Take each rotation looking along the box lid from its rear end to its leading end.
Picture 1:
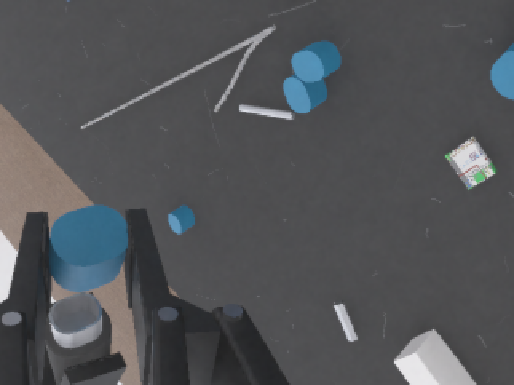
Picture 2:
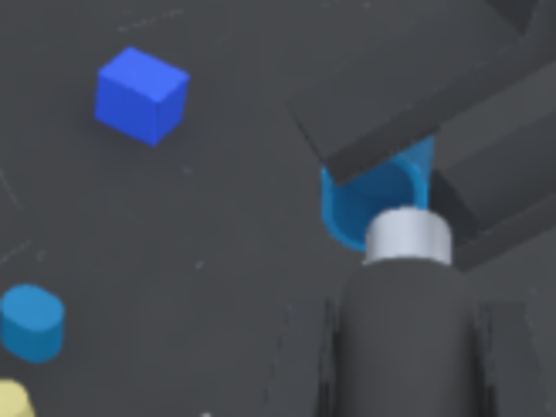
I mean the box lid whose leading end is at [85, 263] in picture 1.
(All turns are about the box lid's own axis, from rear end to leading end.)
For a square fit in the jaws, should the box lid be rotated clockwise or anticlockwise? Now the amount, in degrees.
21° clockwise

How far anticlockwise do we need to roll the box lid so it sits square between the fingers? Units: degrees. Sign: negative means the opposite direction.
-21
